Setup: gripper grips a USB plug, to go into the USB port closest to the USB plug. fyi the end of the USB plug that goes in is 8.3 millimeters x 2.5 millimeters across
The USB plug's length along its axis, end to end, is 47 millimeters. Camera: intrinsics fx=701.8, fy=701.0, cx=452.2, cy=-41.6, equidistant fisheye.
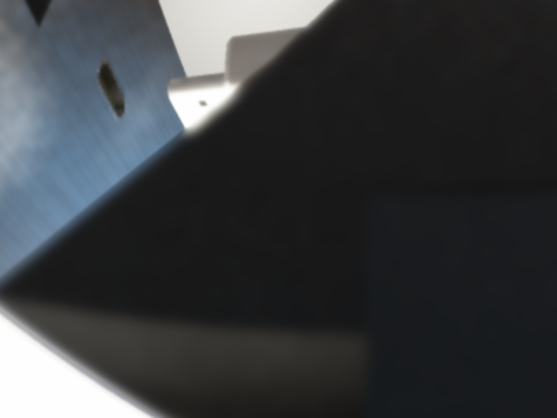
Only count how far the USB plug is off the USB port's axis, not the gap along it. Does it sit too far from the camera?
No.
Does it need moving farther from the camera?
Yes.
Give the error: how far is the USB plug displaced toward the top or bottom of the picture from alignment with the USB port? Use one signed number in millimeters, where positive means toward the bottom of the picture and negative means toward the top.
+1.5 mm
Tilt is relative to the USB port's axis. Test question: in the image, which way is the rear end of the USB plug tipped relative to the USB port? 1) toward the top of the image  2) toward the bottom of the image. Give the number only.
1
